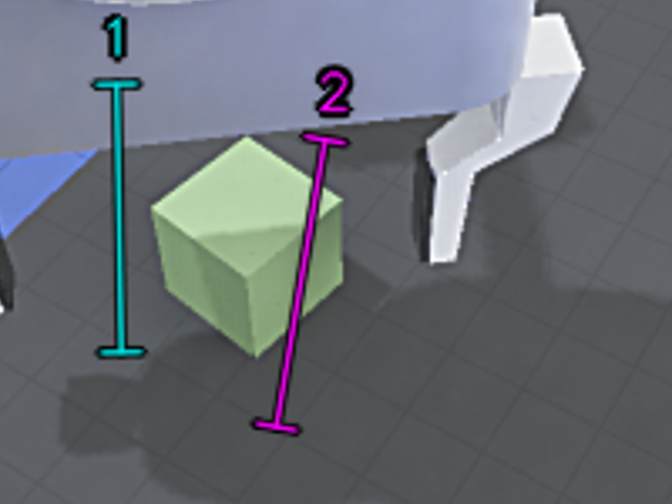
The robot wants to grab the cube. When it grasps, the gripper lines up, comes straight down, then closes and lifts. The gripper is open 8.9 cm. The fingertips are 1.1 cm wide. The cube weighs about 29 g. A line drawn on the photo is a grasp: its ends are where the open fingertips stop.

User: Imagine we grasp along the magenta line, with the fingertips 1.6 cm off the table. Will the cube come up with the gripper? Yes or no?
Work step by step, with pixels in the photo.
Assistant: Open fingertips: (276, 426) and (325, 139)
Way in: clear.
The fingers overlap it by 1.6 cm from their tips.
They meet a corner or a slope.
That's too steep for friction to hold.
Answer: No
